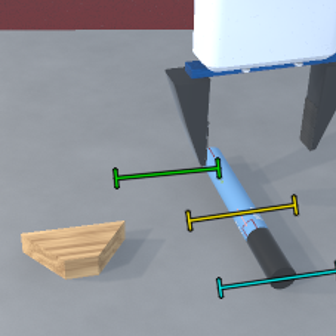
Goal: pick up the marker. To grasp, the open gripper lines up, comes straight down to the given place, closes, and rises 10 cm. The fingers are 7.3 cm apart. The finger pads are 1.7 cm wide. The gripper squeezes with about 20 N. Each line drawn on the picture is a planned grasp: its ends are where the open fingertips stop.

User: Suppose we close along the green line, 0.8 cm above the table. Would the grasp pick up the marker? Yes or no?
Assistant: No
